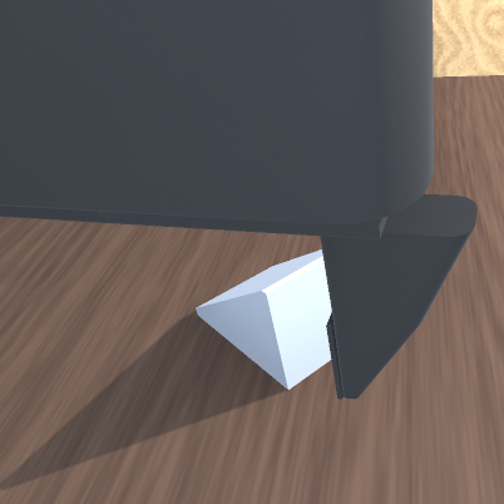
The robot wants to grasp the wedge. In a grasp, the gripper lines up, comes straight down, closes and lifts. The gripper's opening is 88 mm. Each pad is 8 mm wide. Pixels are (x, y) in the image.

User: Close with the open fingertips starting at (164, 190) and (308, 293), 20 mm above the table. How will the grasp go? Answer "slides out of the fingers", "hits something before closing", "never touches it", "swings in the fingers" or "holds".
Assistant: hits something before closing
